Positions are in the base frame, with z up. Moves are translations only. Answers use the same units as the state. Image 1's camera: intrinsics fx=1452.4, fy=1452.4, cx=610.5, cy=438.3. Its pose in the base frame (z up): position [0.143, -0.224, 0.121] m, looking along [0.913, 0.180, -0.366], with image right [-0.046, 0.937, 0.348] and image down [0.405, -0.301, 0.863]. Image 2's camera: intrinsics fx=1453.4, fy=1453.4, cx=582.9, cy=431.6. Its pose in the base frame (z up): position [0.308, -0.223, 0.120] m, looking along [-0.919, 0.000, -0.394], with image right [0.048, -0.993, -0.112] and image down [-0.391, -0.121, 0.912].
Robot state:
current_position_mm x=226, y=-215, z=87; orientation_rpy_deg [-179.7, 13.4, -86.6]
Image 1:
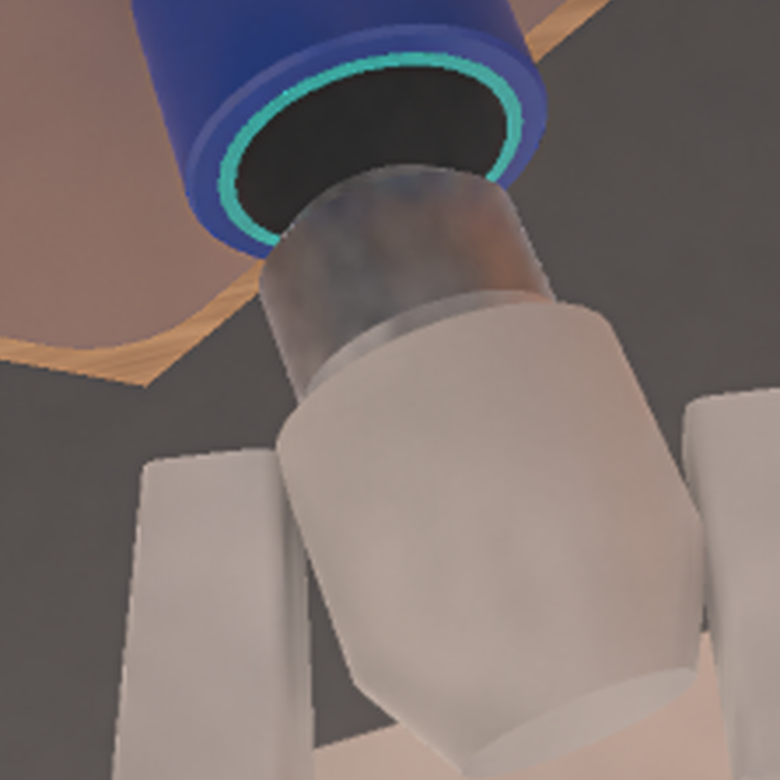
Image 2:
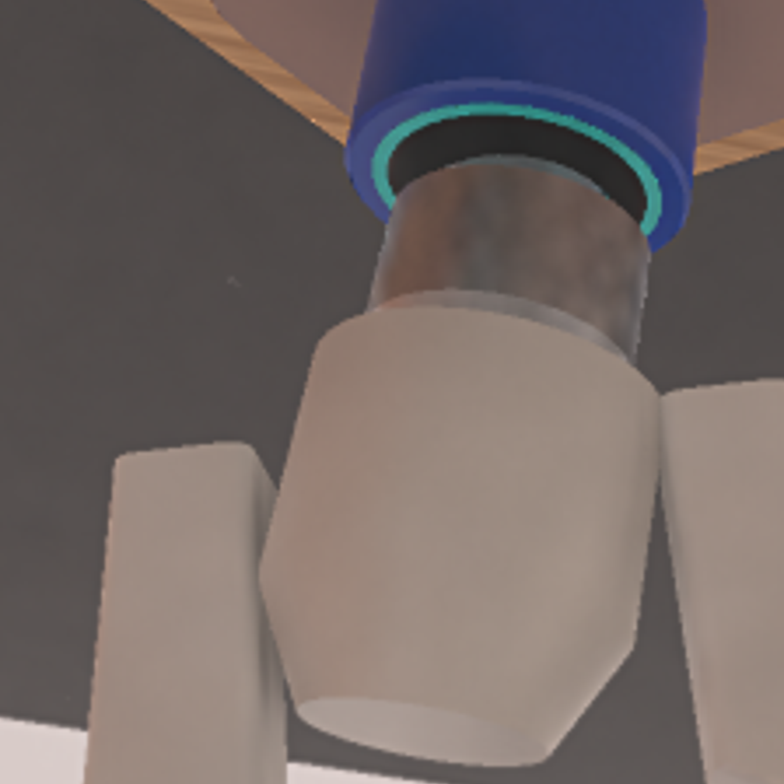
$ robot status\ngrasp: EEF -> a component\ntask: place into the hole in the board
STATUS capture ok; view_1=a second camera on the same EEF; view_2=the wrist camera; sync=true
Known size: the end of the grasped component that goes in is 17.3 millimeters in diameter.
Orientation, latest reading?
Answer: [-179.7, 13.4, -86.6]
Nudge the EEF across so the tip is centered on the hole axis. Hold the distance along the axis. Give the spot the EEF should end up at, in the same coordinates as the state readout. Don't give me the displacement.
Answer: x=223, y=-214, z=87
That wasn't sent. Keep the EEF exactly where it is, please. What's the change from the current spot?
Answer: x=0, y=0, z=0
